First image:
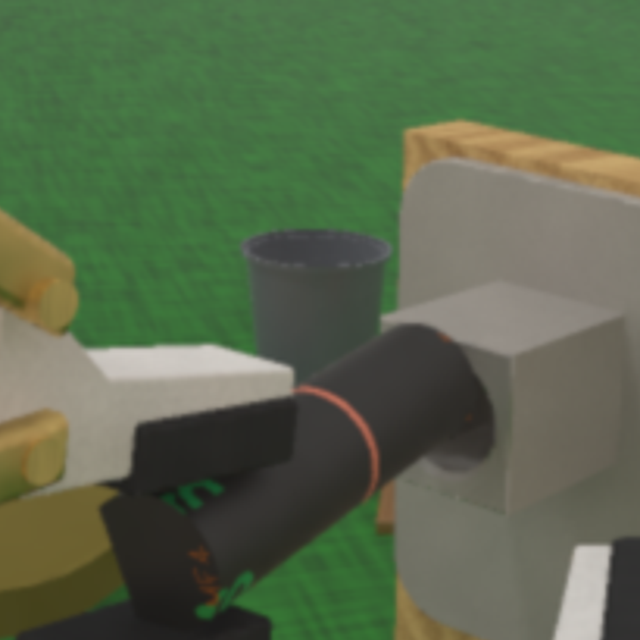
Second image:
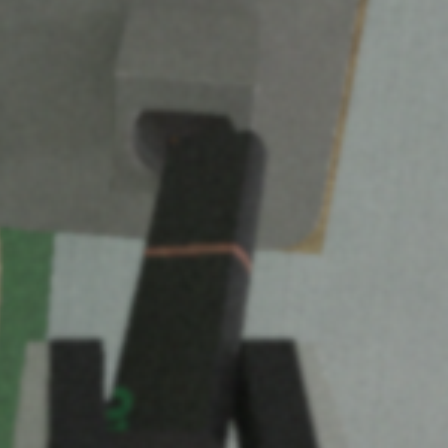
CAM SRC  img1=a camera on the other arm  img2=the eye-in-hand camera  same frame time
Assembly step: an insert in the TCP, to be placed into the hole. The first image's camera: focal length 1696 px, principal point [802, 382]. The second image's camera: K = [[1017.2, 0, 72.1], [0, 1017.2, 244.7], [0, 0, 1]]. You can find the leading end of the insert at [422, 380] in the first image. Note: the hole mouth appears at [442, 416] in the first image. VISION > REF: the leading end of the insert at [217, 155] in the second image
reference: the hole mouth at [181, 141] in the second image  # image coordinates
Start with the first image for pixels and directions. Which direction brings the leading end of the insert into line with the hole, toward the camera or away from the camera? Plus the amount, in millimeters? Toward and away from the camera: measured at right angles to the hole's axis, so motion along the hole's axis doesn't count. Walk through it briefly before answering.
The first image: leading end at [422, 380], hole at [442, 416]
The second image: leading end at [217, 155], hole at [181, 141]
Let g be the gap along the axis, d the offset away from the first image's camera, and s the offset downward in the first image
s ≈ -5.8 mm
In the first image it looks 0.8 mm out along the axis: 0.7 g + 0.72 d + 0.01 s = 0.8
In the second image it looks 1.6 mm out along the axis: 0.52 g - 0.72 d + 0.46 s = 1.6
Solving: g = 4.2 mm, d = -2.9 mm
Answer: Away, 2.9 mm
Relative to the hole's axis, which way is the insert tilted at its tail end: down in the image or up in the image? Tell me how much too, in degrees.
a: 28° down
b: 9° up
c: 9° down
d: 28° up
c
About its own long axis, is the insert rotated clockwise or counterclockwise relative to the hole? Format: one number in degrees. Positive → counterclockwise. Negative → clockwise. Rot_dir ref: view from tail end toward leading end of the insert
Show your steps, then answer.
Across its leading end, its midline runs from [406, 323] to [438, 436]
Matched to the hole, that would run from [421, 323] to [423, 435]
So it's rolled about 16° counterclockwise
Answer: 16
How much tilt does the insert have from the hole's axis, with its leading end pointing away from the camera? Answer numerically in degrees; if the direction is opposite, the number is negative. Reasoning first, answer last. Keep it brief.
If it were straight, the insert would be seen about 44° from end-on
It's seen about 37° from end-on
Its tail end leans 44 - 37 = 7° toward the camera, so its leading end points away from the camera
Answer: 7
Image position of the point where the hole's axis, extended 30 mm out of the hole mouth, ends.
[290, 475]
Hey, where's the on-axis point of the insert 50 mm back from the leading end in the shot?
[203, 530]
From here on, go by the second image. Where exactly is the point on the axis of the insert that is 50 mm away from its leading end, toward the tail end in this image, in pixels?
[172, 396]
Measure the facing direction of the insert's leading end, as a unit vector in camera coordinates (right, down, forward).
[0.22, -0.73, 0.64]
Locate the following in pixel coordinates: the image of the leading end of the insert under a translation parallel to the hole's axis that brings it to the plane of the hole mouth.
[218, 142]
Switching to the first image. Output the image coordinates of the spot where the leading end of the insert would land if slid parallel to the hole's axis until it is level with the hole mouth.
[442, 373]
